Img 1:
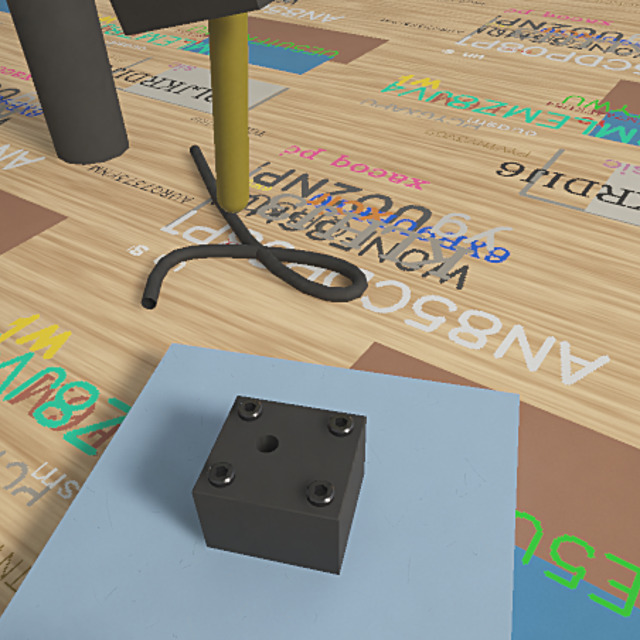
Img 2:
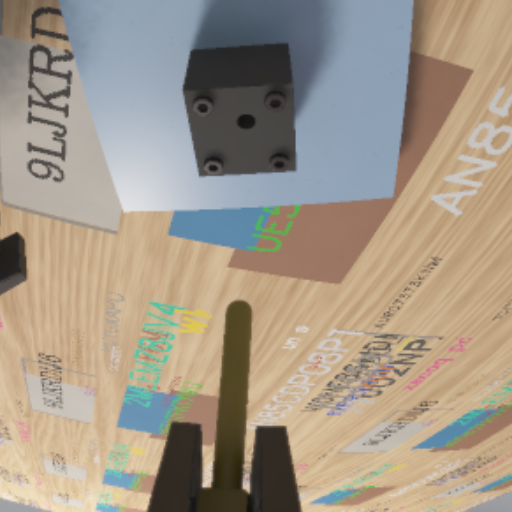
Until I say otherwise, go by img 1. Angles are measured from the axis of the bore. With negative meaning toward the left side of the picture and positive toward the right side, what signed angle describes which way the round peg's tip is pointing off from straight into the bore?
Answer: -5°

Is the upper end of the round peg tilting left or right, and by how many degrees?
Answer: Right, 5 degrees

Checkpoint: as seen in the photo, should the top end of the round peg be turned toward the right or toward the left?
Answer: left

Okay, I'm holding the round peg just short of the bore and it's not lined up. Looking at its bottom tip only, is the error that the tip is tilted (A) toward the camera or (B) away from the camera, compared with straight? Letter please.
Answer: B

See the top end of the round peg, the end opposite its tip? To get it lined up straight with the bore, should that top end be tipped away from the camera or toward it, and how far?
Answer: Away from the camera, 5 degrees.

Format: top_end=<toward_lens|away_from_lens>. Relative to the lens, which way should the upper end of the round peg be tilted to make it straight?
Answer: top_end=away_from_lens

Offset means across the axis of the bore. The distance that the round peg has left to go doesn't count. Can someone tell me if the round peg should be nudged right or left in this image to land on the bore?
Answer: It should be nudged right.

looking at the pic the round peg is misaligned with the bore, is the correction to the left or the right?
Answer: to the right

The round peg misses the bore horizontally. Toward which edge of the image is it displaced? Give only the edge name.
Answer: left
